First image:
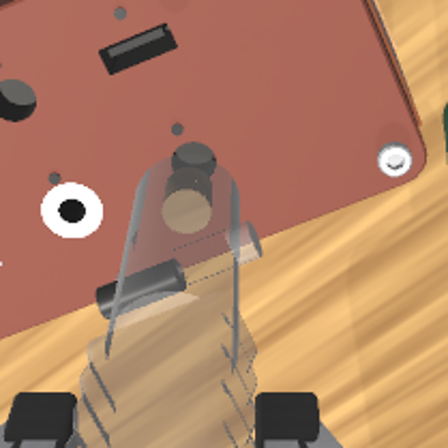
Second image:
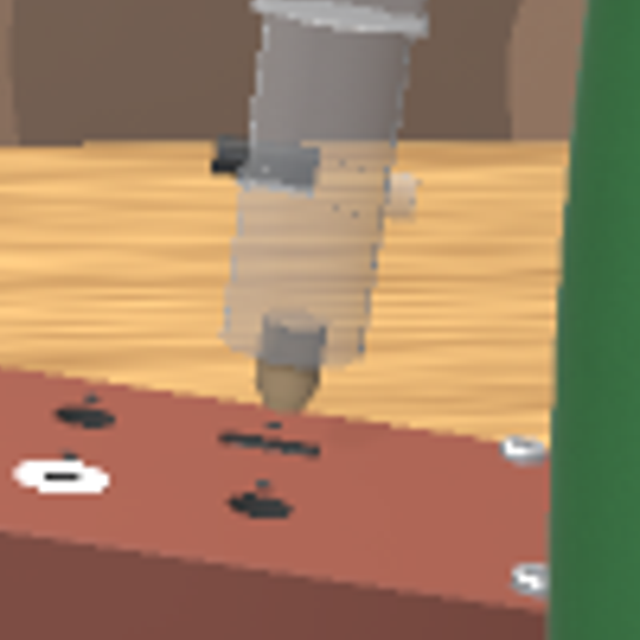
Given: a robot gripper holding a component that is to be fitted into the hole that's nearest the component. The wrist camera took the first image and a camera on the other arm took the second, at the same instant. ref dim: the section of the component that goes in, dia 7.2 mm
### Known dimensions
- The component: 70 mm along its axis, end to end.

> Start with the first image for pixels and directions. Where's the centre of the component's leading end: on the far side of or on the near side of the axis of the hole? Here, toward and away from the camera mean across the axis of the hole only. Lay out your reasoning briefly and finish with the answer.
The first image: leading end at (189, 180), hole at (193, 162)
The second image: leading end at (283, 405), hole at (259, 506)
Let g be the gap along the axis, d the offset away from the first image's camera, and s the offset to the right in the first image
s ≈ -0.3 mm
In the first image it looks 2.8 mm out along the axis: 0.44 g + 0.9 d = 2.8
In the second image it looks 11.4 mm out along the axis: 0.94 g - 0.3 d - 0.17 s = 11.4
Solving: g = 11.3 mm, d = -2.4 mm
So: Near side
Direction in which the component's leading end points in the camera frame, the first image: [0.00, -0.29, 0.96]
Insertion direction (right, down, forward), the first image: [0.00, -0.29, 0.96]
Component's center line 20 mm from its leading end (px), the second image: (308, 232)
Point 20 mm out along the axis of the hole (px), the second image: (284, 336)
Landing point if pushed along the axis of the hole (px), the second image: (269, 500)
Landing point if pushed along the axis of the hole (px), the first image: (193, 149)
